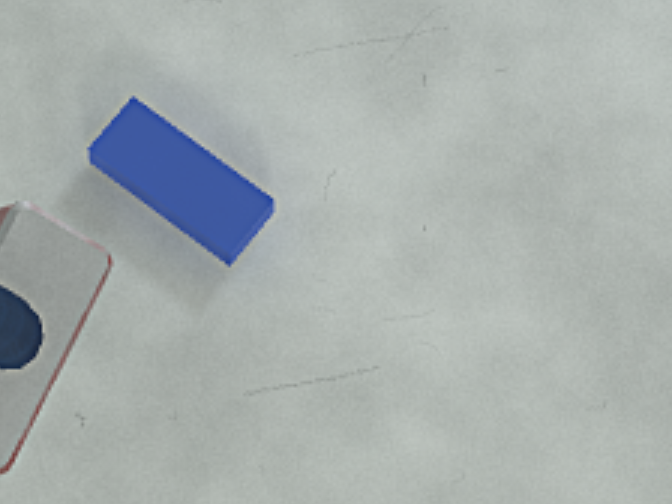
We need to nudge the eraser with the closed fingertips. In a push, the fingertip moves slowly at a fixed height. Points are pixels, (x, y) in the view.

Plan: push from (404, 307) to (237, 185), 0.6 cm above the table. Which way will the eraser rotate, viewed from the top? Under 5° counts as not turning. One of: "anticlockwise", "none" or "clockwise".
anticlockwise
